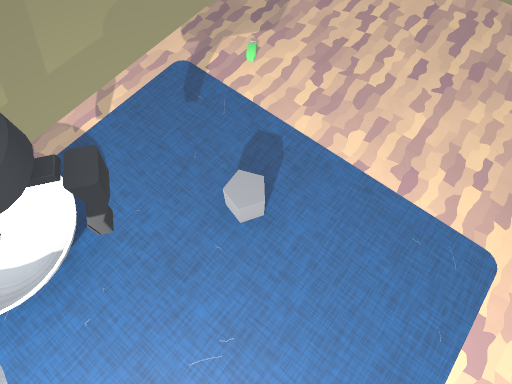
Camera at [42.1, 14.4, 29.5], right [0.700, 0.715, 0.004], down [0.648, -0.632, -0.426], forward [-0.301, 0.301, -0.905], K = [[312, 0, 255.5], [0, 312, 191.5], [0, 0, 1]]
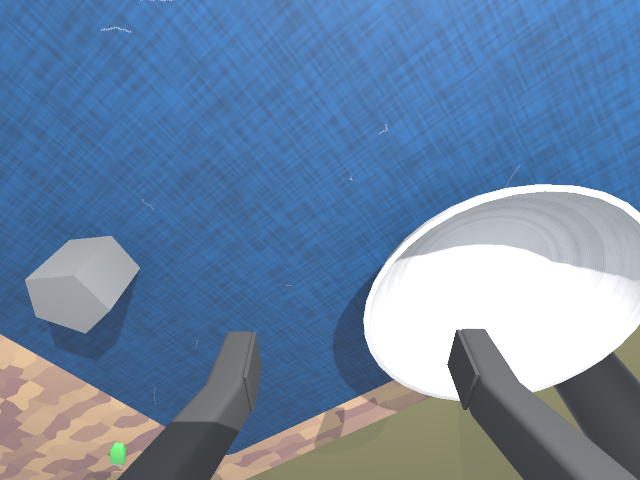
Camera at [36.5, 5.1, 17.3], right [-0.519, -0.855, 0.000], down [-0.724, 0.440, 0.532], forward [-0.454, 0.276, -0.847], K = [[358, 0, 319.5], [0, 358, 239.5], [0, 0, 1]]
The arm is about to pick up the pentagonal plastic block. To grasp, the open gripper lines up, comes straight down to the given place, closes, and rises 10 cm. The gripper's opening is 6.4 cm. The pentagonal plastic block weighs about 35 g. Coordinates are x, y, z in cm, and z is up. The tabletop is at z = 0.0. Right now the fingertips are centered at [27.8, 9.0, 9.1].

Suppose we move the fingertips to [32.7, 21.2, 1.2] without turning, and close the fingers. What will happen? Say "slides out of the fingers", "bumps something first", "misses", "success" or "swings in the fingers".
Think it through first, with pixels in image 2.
Open fingertips: [50, 263] and [165, 261]
Their height above the table: 1.2 cm
Way in: clear.
The fingers overlap it by 2.4 cm from their tips.
Width at the pads: 3.5 cm
Once gripped, the pads press on it about 20° from head-on.
Weight: about 35 g
Center of mass: [86, 281], 0.9 cm horizontally from the middle of where it's gripped
The pads can hold that.
Answer: success

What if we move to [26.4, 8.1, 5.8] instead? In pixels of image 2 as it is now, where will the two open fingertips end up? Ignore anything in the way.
[309, 299] and [461, 297]

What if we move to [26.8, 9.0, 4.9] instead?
[286, 289] and [430, 287]

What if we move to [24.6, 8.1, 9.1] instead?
[332, 392] and [506, 390]

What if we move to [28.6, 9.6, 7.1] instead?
[242, 299] and [412, 296]
